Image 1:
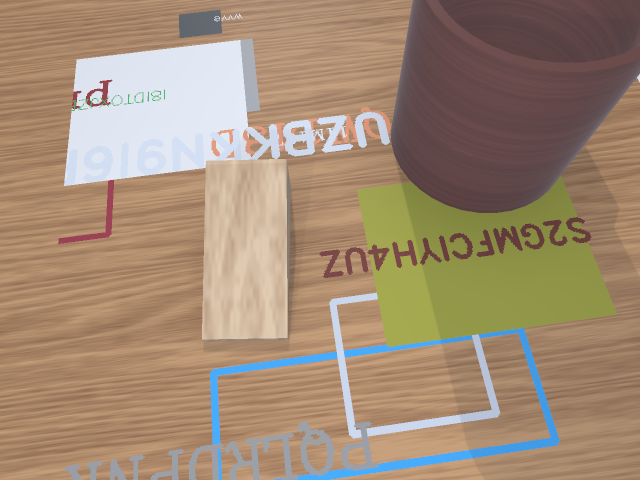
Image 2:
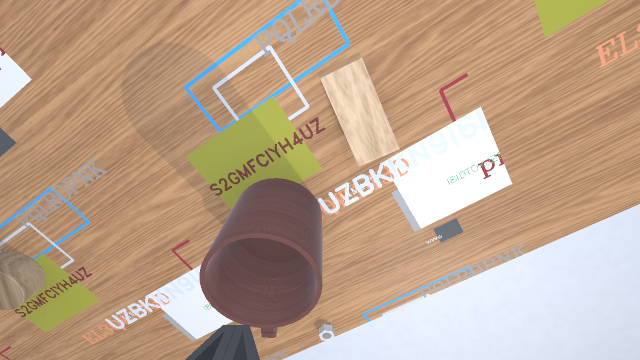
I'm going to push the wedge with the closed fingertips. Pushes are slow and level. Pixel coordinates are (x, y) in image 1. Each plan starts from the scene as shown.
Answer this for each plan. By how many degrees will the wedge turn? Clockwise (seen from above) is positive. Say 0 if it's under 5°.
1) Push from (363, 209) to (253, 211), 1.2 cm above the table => -13
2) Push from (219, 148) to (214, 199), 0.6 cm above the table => -16
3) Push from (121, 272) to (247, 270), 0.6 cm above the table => -37
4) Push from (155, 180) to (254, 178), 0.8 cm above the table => 35
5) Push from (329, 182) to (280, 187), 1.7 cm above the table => -10
